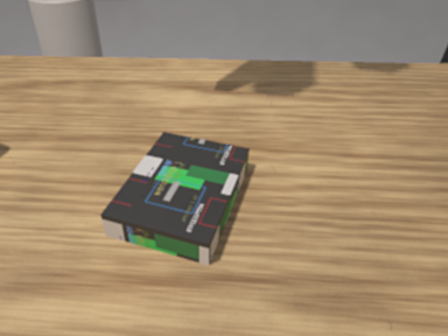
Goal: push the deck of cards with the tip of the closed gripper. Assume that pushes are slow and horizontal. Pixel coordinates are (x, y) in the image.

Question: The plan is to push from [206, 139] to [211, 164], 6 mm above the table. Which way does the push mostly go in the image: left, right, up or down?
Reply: down

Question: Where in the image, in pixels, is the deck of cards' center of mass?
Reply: [182, 189]

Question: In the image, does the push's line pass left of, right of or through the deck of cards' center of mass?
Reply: Right of it

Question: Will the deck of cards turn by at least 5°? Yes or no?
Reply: Yes
